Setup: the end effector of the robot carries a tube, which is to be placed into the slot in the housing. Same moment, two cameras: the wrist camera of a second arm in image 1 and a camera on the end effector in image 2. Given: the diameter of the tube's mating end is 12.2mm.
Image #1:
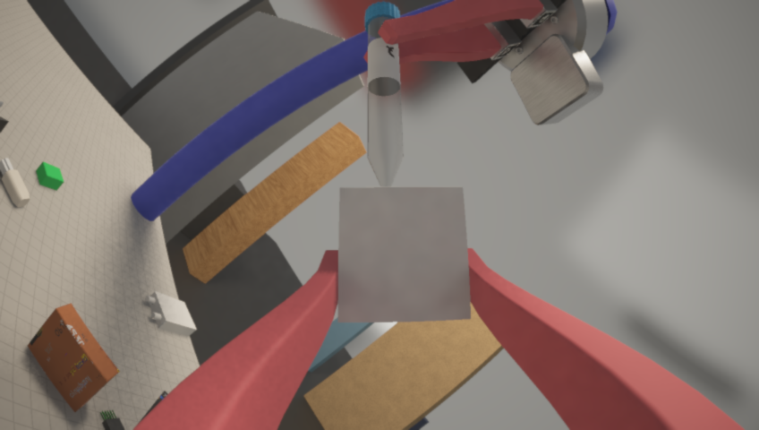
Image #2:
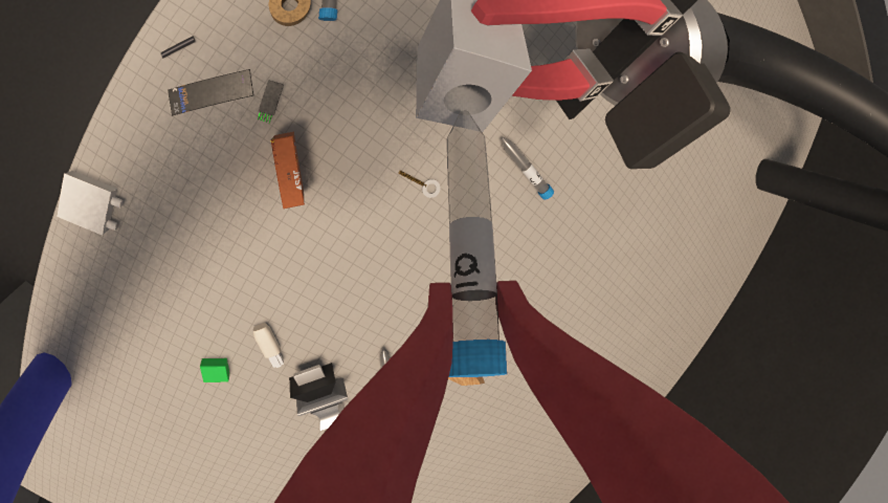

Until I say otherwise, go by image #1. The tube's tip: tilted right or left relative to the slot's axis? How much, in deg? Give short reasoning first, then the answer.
Tip at (386, 187)
50 mm back along its center line: (383, 67)
If it were straight, that would be at (383, 67)
The difference has a component of 0.0 px right
At about 2.59 px/mm, that's 0.0 / 2.59 = 0.0 mm
Its rear end leans asin(0.0 / 50) = 0° that way
Answer: 0 deg
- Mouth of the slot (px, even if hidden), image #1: (390, 200)
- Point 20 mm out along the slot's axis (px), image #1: (389, 144)
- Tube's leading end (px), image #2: (464, 113)
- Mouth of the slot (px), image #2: (467, 100)
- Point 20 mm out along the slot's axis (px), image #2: (471, 149)
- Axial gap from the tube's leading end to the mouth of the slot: 4.7 mm
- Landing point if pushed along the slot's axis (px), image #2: (463, 102)
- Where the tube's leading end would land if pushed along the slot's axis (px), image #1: (386, 201)

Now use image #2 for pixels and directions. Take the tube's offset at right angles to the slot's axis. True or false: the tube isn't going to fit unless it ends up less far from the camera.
True

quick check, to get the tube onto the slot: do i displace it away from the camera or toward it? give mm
toward the camera, 0.8 mm
